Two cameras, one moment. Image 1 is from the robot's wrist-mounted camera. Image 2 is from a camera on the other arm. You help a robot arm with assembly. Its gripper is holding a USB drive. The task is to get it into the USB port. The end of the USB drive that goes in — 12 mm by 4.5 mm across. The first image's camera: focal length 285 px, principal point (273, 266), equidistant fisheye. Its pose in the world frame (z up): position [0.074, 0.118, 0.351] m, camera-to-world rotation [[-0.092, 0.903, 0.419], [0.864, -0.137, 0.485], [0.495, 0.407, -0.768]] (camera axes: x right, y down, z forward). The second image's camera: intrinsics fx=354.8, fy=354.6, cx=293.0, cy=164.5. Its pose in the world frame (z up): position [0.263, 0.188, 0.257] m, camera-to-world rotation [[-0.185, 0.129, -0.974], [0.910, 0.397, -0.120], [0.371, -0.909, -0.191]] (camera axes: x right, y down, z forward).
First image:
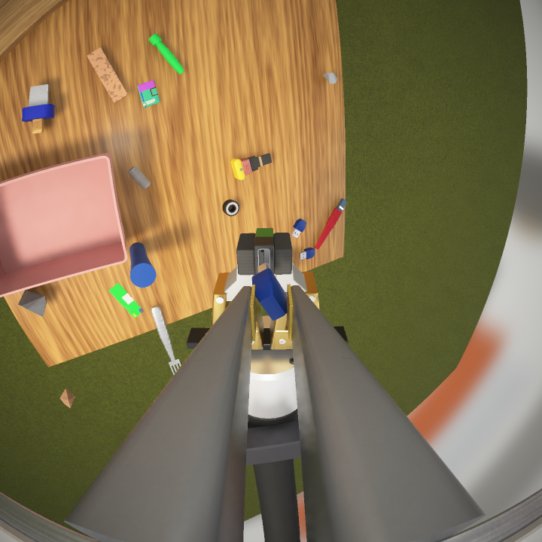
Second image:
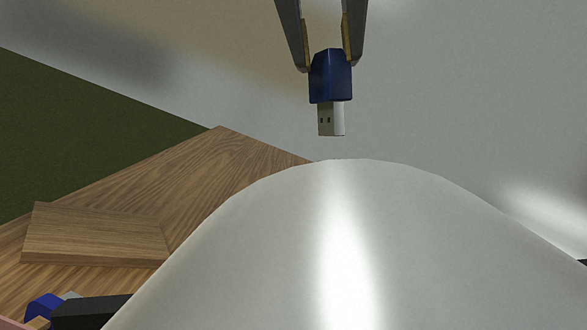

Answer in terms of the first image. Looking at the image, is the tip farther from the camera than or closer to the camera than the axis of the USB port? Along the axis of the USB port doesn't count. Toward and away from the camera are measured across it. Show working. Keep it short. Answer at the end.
The first image: tip at (267, 274), USB port at (264, 261)
The second image: tip at (331, 135), USB port at (329, 162)
Let g be the gap along the axis, d the offset away from the first image's camera, and s the offset to the right in the first image
s ≈ 1.9 mm
In the first image it looks 6.0 mm out along the axis: 0.41 g + 0.91 d - 0.02 s = 6.0
In the second image it looks 9.4 mm out along the axis: 0.99 g - 0.11 d = 9.4
Solving: g = 9.7 mm, d = 2.2 mm
Answer: farther

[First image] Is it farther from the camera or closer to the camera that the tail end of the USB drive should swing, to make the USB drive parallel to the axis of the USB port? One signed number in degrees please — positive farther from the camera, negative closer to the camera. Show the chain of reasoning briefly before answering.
If it were straight, the USB drive would be seen about 27° from end-on
It's seen about 27° from end-on
Its tail end leans 27 - 27 = 0°
Answer: 0

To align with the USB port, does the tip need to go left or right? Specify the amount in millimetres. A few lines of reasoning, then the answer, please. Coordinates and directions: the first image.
Tip at (267, 274), USB port at (264, 261)
Gap along the axis ≈ 9.8 mm
Pushed straight in, it lands at (267, 265)
Its miss has a component of 3.8 px right
Scale that way ≈ 1.97 px/mm
Offset = 3.8 / 1.97 = 1.9 mm
Answer: 1.9 mm left

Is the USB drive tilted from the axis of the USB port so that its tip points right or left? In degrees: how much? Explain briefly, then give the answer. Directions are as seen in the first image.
Tip at (267, 274)
20 mm back along its center line: (270, 295)
If it were straight, that would be at (267, 295)
The difference has a component of 3.4 px right
At about 2.41 px/mm, that's 3.4 / 2.41 = 1.4 mm
Its tail end leans asin(1.4 / 20) = 4° that way, so its tip points left
Answer: 4° left

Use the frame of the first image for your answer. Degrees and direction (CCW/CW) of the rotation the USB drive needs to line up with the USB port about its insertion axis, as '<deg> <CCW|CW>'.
29 CW

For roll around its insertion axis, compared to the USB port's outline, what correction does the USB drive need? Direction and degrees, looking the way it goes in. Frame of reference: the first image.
Clockwise 29°

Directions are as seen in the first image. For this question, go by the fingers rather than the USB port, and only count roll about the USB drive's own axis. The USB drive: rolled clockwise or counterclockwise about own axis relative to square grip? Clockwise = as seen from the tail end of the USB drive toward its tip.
counterclockwise
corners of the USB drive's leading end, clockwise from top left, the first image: (257, 266), (265, 262), (277, 281), (269, 285)
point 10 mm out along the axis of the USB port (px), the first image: (263, 270)
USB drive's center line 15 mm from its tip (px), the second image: (329, 93)
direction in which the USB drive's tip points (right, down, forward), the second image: [0.05, 0.99, 0.12]
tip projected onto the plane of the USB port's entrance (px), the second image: (334, 162)

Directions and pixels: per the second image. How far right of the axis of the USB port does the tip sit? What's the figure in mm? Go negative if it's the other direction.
1.8
